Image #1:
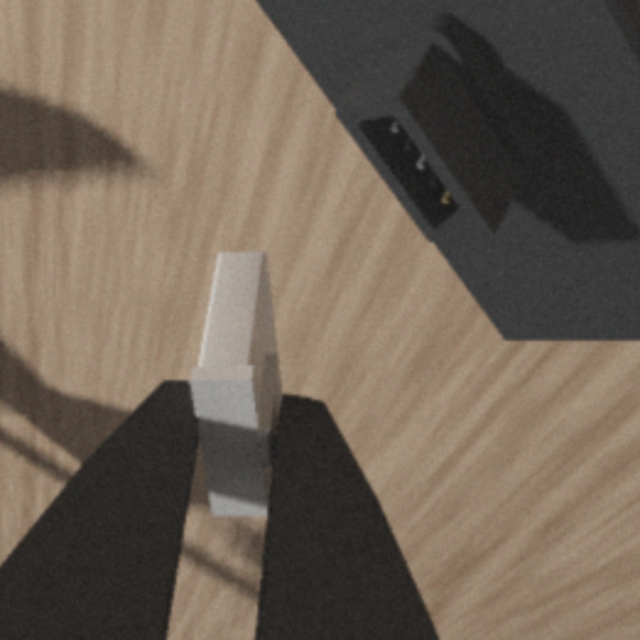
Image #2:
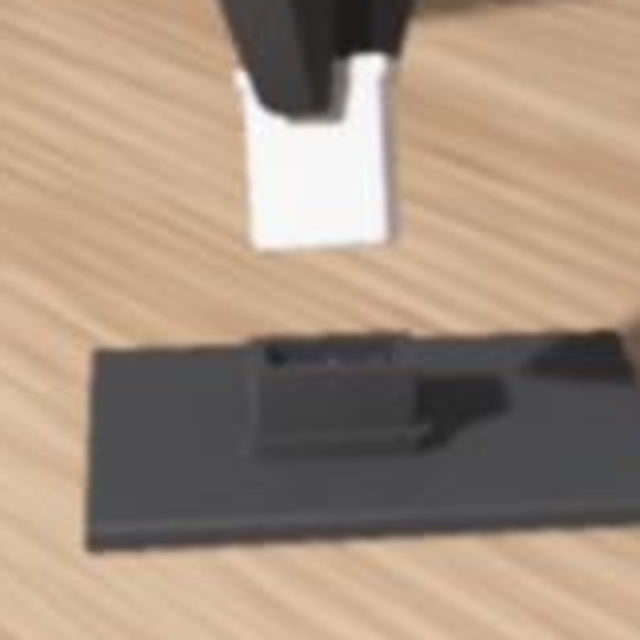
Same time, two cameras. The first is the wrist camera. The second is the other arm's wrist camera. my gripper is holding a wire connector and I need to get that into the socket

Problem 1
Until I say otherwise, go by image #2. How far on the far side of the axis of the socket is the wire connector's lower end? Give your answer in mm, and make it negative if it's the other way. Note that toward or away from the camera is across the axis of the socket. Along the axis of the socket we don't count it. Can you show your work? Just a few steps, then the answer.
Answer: Image #2: leading end at (328, 245), socket at (333, 351)
Image #1: leading end at (250, 312), socket at (415, 175)
Let g be the gap along the axis, d the offset away from image #2's camera, and s the offset to the right in image #2
s ≈ -0.8 mm
In image #2 it looks 13.3 mm out along the axis: 0.85 g + 0.52 d = 13.3
In image #1 it looks 23.0 mm out along the axis: 0.81 g - 0.43 d + 0.41 s = 23.0
Solving: g = 22.7 mm, d = -11.5 mm
Answer: -11.5
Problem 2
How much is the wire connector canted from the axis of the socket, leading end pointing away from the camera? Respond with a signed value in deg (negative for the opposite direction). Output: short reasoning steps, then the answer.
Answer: If it were straight, the wire connector would be seen about 62° from end-on
It's seen about 91° from end-on
Its rear end leans 91 - 62 = 29° away from the camera, so its leading end points toward the camera
Answer: -29
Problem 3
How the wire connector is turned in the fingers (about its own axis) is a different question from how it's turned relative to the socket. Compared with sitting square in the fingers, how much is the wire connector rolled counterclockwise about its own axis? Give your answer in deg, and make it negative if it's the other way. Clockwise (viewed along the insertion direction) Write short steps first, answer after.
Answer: Across its leading end, its midline runs from (263, 249) to (394, 240)
Square in the fingers, that would run from (271, 249) to (387, 240)
So it's rolled about 11° counterclockwise
Answer: 11
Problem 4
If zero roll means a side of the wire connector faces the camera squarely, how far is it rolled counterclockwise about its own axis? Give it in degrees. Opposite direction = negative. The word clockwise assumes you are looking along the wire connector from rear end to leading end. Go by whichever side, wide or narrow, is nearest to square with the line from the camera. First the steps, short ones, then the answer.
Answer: Across its leading end, its midline runs from (263, 249) to (394, 240)
Square to the camera, that would run from (256, 249) to (399, 241)
So it's rolled about 25° clockwise
Answer: -25
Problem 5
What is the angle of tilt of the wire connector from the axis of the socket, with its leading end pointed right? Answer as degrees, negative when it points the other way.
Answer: 4
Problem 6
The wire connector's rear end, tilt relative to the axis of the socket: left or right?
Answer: Left
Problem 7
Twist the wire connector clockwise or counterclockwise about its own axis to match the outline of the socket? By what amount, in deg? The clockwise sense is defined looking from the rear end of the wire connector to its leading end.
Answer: 29 deg counterclockwise
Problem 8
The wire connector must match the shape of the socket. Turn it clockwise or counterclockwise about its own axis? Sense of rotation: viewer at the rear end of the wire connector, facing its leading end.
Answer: Counterclockwise
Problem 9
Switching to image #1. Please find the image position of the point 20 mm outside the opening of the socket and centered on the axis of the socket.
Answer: (342, 303)
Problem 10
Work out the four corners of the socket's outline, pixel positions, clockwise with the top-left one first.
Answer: (355, 122), (394, 114), (473, 227), (434, 230)
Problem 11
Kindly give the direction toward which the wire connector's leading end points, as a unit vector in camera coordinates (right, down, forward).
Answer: [0.07, -0.59, 0.80]
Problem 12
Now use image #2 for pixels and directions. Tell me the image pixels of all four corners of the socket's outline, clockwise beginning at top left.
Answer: (265, 343), (397, 337), (402, 360), (267, 366)
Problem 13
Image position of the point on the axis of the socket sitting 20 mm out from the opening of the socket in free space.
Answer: (334, 221)
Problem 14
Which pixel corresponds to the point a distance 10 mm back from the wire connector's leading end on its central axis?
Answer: (323, 163)
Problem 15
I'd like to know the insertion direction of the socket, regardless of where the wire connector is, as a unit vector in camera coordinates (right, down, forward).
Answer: [-0.02, 0.80, 0.60]
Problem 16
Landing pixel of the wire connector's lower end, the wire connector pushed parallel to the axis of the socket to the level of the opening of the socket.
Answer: (327, 397)
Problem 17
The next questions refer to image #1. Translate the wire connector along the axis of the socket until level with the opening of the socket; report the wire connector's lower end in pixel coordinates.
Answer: (336, 174)
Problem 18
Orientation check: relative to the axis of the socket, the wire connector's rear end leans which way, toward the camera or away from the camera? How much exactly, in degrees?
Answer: 25 deg toward
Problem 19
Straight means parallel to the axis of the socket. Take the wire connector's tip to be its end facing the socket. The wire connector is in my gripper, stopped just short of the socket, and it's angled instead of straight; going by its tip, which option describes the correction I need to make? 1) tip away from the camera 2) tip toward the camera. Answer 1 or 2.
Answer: 2
